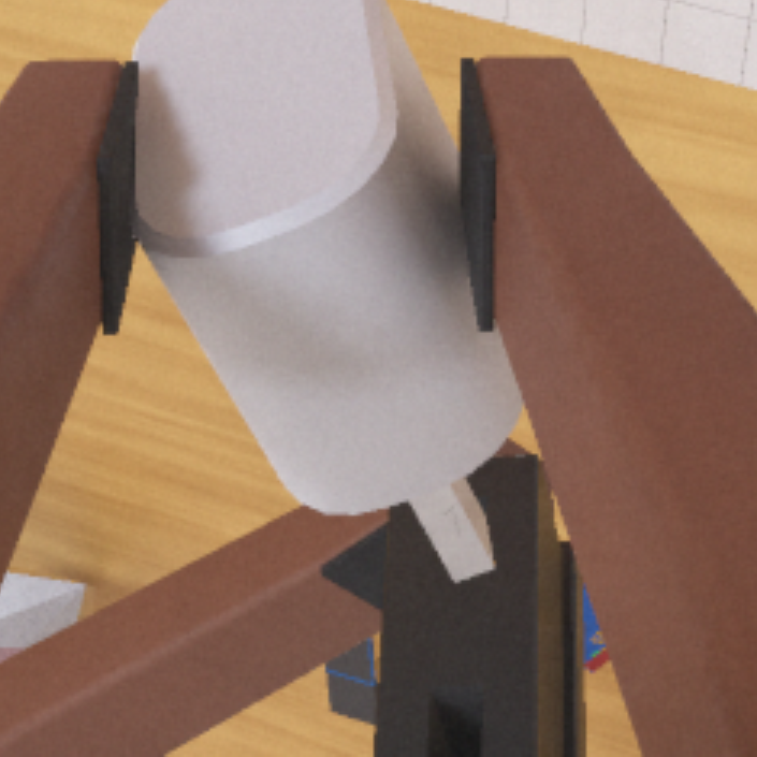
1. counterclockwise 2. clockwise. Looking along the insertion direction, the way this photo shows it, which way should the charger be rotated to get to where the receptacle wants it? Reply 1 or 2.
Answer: 2

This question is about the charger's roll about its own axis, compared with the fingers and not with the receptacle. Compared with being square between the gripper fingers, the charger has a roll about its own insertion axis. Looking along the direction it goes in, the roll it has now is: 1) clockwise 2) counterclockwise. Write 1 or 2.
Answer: 2

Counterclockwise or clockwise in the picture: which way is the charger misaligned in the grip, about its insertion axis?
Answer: counterclockwise

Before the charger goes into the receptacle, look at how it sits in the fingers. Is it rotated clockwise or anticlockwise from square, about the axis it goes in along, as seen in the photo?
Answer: It's rotated anticlockwise from square.

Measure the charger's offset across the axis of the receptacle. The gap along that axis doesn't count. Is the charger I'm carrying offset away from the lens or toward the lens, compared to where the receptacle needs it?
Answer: It's offset away from the lens.

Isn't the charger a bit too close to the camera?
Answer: No

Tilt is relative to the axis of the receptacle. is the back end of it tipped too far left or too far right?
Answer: left

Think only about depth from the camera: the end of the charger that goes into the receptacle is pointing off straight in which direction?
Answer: Toward the camera

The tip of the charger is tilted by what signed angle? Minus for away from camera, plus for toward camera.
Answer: +6.9°

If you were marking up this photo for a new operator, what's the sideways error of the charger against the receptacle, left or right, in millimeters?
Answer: Right, 4.2 mm
